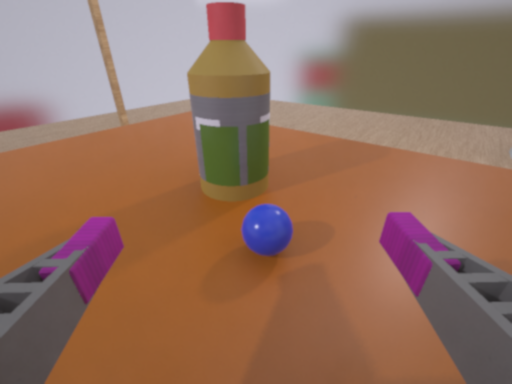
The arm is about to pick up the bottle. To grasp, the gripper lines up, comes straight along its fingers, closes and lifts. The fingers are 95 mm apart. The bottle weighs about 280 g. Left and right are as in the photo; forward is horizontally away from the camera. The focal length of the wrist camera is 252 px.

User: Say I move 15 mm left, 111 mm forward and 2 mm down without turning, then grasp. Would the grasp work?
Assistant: No.
